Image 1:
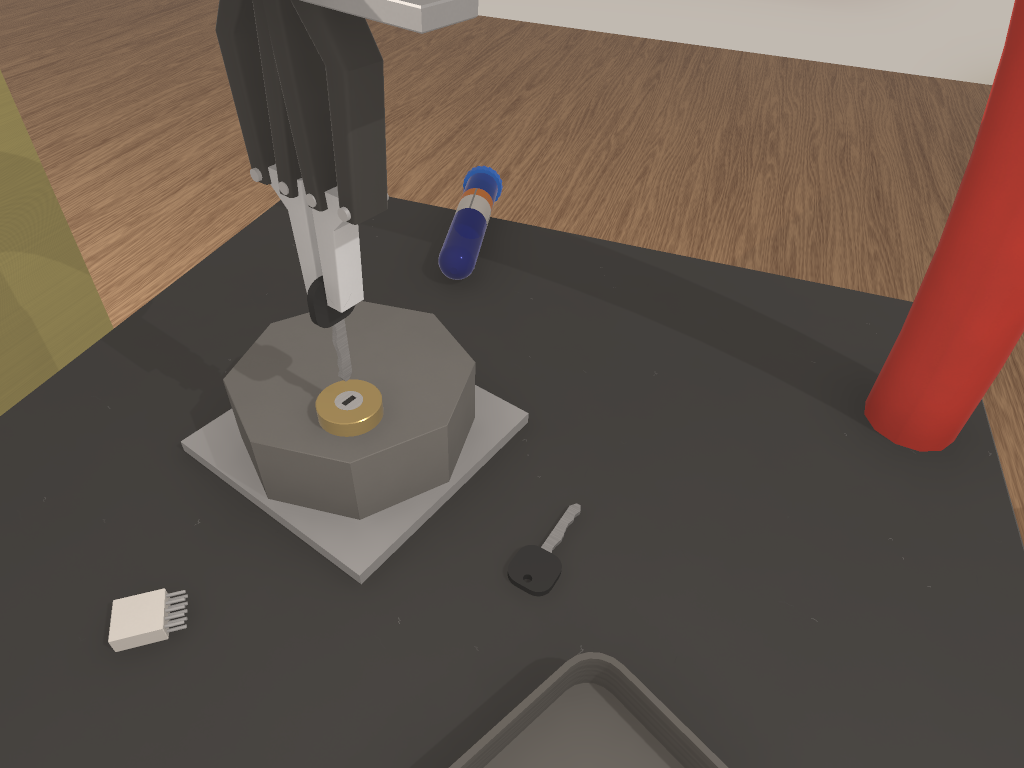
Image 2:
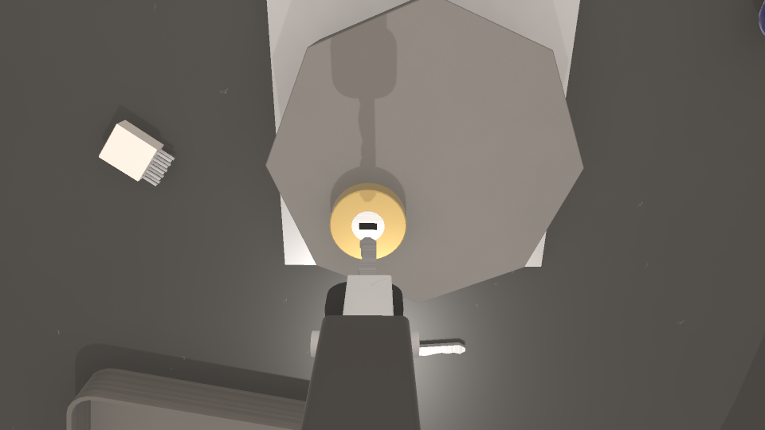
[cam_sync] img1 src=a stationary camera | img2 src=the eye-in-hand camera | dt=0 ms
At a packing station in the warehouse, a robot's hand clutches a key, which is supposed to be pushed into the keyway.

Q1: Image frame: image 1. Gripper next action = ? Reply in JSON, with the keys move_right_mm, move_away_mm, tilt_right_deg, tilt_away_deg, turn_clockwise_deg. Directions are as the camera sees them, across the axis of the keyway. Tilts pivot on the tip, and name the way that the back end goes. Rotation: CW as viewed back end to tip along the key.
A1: {"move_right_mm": 0.0, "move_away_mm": -0.1, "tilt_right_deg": 0, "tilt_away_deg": 0, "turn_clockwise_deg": 0}
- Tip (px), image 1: [345, 379]
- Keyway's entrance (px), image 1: [348, 400]
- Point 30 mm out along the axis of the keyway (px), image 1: [340, 347]
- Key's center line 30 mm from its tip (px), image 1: [336, 323]
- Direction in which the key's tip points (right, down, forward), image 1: [-0.04, 0.74, 0.67]
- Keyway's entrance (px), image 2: [368, 226]
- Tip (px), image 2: [367, 240]
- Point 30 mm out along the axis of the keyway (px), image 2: [365, 264]
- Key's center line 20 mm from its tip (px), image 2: [366, 267]
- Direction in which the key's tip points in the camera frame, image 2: [-0.01, -0.39, 0.92]
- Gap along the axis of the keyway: 12 mm
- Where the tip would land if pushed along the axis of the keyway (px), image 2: [368, 226]
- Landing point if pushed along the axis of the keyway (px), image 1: [349, 400]
